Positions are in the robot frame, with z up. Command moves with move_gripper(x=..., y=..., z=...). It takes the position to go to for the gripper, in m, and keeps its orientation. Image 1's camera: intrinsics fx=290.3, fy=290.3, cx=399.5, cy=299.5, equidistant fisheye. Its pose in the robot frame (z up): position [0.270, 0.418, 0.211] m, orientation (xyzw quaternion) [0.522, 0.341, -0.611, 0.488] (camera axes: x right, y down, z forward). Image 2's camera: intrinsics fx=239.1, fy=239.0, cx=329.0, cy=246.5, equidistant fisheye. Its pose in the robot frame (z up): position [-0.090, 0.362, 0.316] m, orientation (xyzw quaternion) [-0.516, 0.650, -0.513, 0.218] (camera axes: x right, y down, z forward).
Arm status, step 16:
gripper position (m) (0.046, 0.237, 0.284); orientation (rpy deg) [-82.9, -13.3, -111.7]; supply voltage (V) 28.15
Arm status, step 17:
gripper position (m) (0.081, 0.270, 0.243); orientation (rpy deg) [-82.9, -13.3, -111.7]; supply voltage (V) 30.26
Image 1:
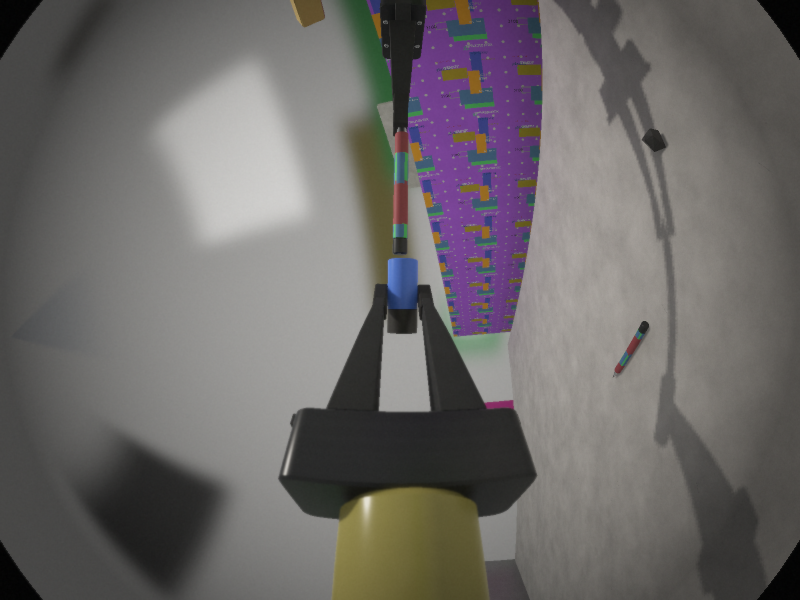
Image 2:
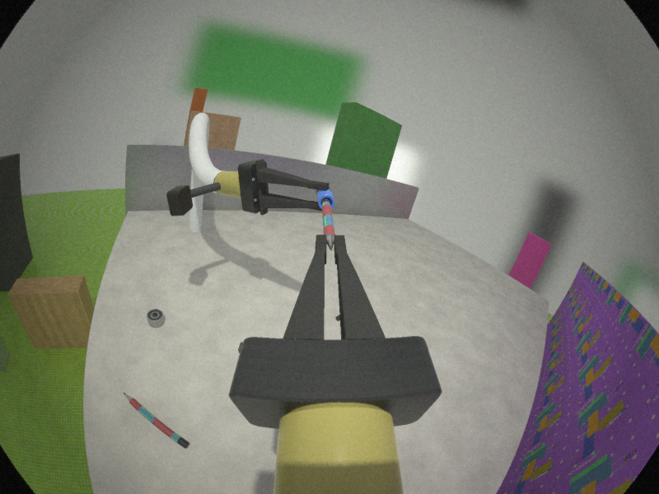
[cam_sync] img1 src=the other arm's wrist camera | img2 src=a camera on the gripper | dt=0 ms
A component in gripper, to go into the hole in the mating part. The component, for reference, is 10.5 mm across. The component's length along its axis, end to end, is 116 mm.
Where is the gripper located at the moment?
(0.081, 0.270, 0.243)
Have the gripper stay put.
move_gripper(x=0.081, y=0.270, z=0.243)
